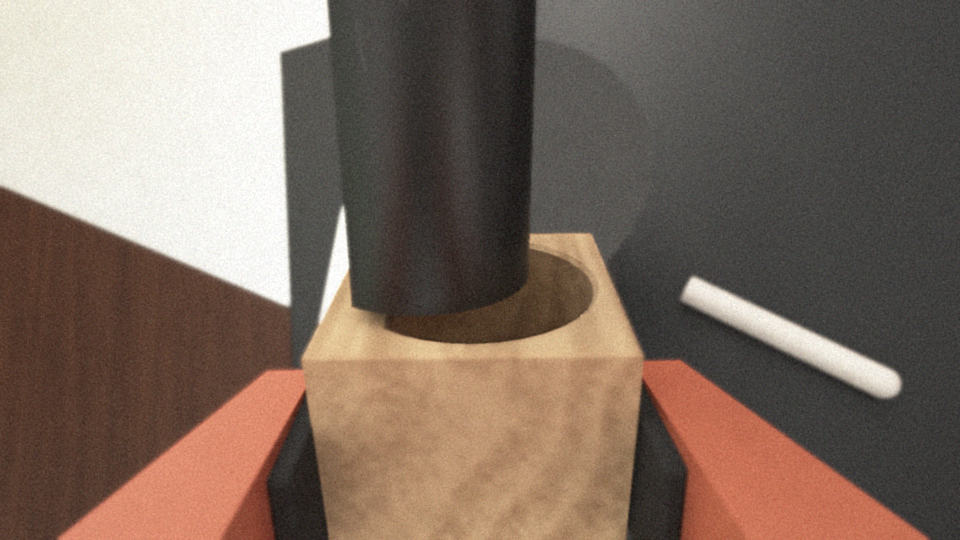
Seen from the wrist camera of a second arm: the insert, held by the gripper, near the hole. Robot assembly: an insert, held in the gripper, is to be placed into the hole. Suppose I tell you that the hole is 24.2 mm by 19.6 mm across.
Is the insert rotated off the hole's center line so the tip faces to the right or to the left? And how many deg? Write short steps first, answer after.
Tip at (425, 271)
20 mm back along its center line: (418, 68)
If it were straight, that would be at (414, 68)
The difference has a component of 4.2 px to the right
At about 11.03 px/mm, that's 4.2 / 11.03 = 0.4 mm
Its tail end leans asin(0.4 / 20) = 1° that way, so its tip points to the left
Answer: Left, 1 deg
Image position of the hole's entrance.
(474, 281)
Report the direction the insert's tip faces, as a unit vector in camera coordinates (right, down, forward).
[0.00, 0.93, 0.37]
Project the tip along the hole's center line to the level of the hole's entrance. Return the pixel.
(426, 280)
